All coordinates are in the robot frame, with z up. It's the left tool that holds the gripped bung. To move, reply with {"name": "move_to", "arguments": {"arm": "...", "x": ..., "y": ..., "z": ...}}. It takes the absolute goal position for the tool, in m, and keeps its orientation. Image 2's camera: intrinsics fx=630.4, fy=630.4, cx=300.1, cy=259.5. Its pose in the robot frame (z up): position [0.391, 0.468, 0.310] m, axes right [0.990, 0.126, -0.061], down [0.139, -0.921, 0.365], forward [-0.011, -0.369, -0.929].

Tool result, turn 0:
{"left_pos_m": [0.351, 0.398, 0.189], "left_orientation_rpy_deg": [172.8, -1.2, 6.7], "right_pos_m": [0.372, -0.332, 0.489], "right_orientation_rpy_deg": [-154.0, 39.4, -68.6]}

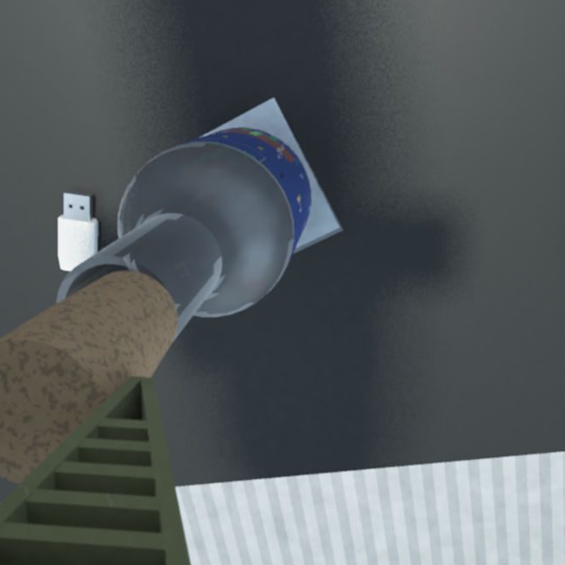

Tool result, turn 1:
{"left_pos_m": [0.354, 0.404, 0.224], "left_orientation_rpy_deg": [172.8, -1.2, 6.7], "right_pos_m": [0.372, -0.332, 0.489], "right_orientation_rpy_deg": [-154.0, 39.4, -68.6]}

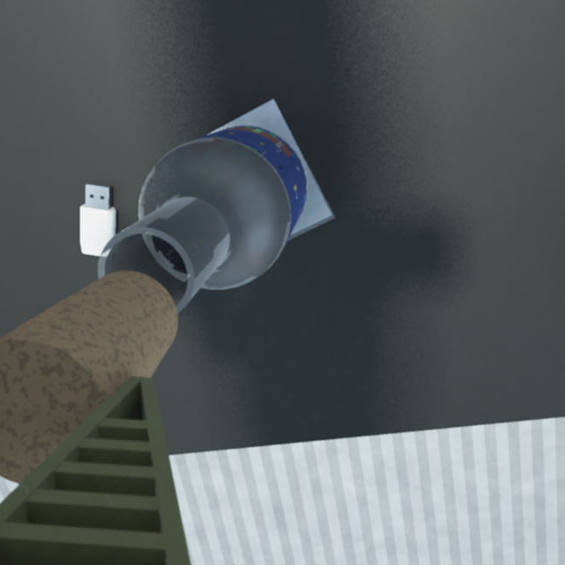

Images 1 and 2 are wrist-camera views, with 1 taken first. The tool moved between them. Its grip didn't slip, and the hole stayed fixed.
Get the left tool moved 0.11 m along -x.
{"name": "move_to", "arguments": {"arm": "left", "x": 0.244, "y": 0.404, "z": 0.224}}

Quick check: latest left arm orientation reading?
[172.8, -1.2, 6.7]

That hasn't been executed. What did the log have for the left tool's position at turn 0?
[0.351, 0.398, 0.189]
